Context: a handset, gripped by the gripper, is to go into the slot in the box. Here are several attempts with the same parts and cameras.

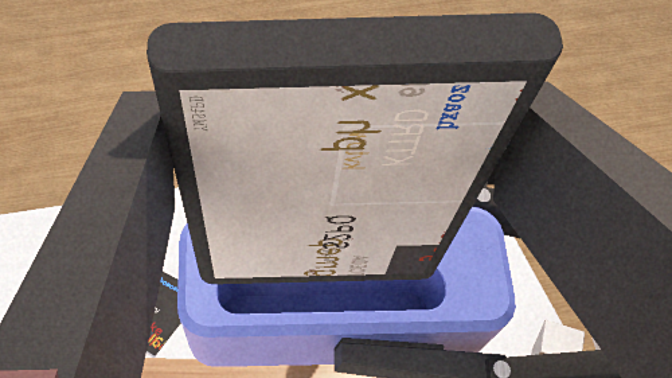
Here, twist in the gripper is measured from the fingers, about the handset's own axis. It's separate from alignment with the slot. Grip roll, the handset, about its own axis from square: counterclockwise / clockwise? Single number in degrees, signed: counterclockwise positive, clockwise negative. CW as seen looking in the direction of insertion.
0
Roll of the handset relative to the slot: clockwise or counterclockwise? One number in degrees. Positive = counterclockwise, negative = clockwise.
0
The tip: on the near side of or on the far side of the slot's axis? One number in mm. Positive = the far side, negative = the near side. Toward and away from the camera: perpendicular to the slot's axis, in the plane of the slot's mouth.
-3
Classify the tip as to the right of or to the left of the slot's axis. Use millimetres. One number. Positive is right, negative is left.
-5
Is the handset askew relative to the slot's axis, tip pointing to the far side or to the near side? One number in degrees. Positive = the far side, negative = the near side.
0
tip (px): [316, 265]
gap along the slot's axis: 23 mm

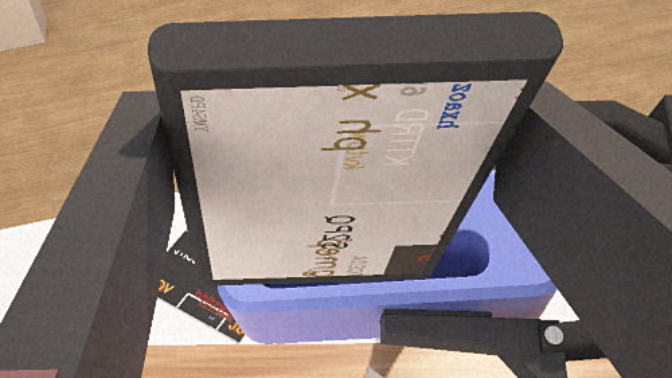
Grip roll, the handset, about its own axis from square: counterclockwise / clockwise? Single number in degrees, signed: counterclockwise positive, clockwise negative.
1
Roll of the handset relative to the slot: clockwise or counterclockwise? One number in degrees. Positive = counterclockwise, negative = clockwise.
1
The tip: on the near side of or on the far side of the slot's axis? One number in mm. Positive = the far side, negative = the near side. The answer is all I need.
-6
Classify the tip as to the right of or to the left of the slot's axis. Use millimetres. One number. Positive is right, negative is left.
-14
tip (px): [314, 266]
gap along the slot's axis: 18 mm

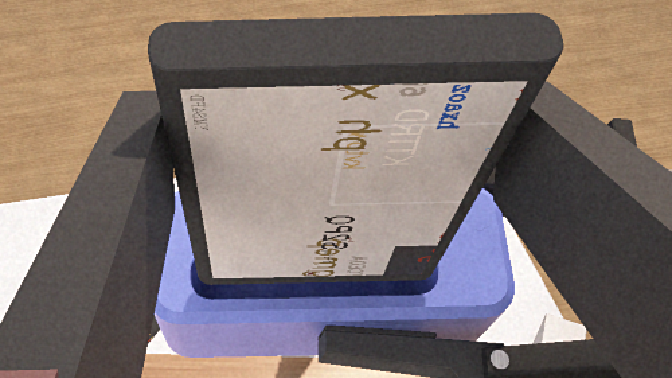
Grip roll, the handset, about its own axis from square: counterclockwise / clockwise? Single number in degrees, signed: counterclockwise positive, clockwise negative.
0
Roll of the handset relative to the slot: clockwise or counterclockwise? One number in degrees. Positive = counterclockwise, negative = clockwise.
0
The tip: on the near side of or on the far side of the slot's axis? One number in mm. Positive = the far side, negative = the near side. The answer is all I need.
0
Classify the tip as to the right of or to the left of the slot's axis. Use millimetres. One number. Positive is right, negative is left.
0
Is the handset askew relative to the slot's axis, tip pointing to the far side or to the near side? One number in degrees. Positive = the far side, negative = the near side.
0
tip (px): [314, 266]
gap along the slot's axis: 4 mm

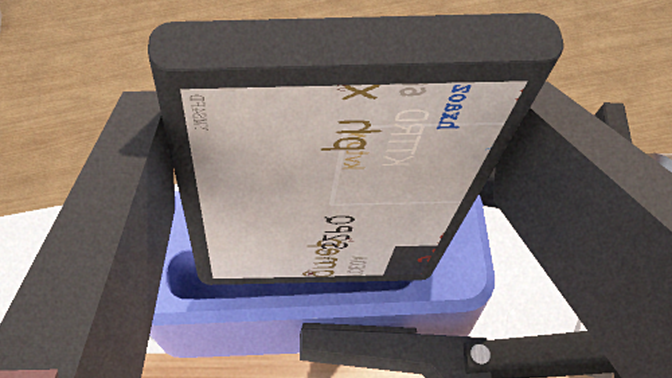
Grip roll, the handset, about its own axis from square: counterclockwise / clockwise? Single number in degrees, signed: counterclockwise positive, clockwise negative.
0
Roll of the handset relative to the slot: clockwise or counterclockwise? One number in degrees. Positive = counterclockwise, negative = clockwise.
0
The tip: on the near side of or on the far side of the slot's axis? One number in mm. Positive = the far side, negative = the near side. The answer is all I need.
-1
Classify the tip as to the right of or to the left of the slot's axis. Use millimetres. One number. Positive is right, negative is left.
6
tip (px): [314, 266]
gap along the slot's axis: 3 mm

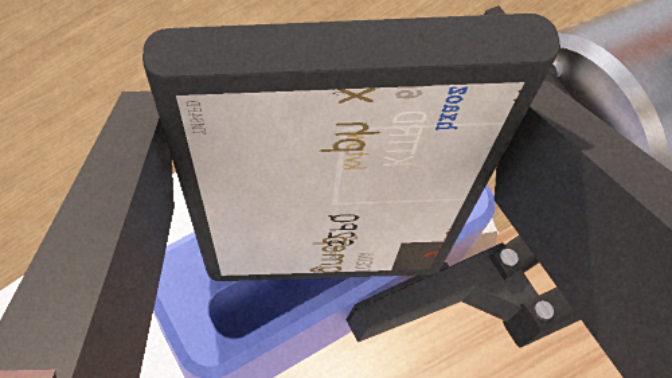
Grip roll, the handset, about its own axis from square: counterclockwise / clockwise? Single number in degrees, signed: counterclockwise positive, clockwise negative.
0
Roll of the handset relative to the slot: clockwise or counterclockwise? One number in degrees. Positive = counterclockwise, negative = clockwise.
-28
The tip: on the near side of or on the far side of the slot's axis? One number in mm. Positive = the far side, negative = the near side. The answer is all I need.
-1
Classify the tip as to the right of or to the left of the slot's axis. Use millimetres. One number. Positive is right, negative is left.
0
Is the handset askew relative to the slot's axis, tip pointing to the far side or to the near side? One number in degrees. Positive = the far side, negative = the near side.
2
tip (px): [323, 261]
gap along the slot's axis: 3 mm
